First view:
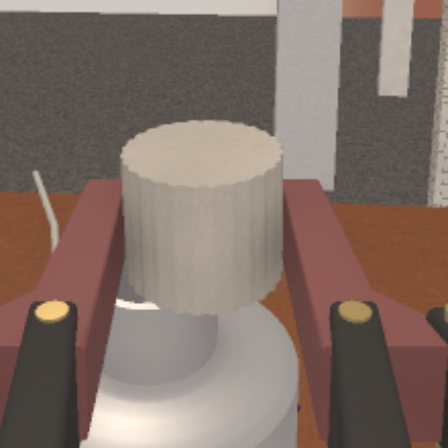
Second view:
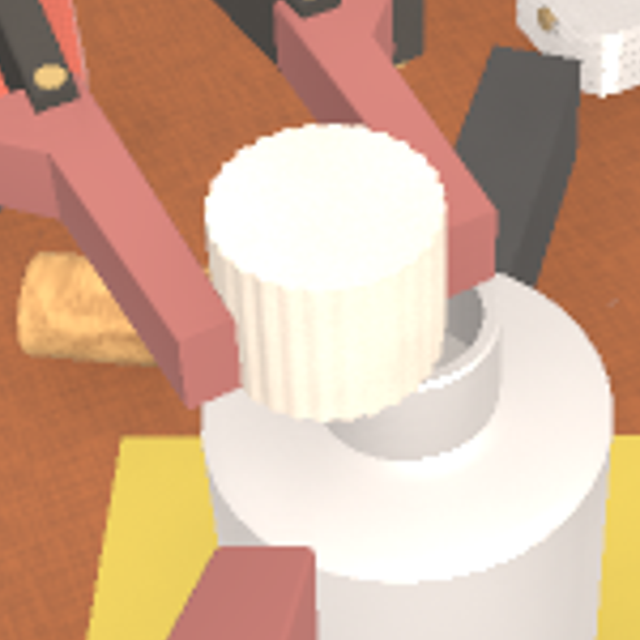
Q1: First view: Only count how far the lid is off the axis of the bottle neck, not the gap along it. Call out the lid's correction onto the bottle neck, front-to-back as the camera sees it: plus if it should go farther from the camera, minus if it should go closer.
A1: +1.4 mm
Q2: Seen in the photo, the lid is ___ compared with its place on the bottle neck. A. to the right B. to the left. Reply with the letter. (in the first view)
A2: A
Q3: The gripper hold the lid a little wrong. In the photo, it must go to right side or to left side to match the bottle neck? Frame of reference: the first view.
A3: Left side
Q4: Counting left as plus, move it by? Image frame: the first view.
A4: 11.4 mm
